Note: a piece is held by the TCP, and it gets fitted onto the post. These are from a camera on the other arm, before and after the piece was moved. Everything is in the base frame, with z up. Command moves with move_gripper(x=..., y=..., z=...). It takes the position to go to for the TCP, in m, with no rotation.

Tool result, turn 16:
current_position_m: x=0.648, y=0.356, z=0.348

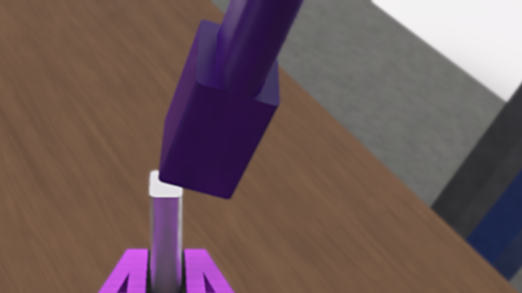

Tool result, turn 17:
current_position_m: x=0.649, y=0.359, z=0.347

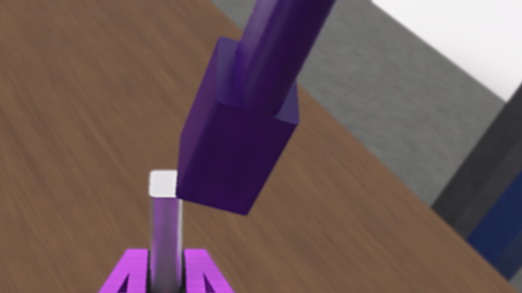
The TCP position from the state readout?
x=0.649, y=0.359, z=0.347
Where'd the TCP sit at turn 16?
x=0.648, y=0.356, z=0.348
